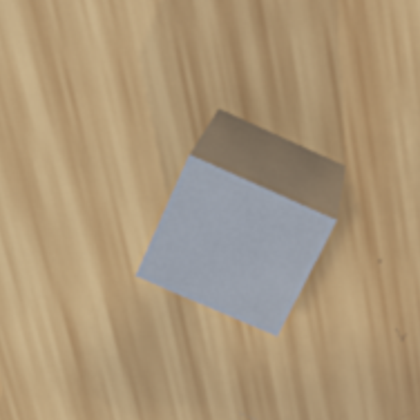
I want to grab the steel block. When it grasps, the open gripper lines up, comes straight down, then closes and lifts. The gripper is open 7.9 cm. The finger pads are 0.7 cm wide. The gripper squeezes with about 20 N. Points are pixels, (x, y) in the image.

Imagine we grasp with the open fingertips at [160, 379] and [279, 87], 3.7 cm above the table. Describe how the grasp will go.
The fingers miss it, and close on air.
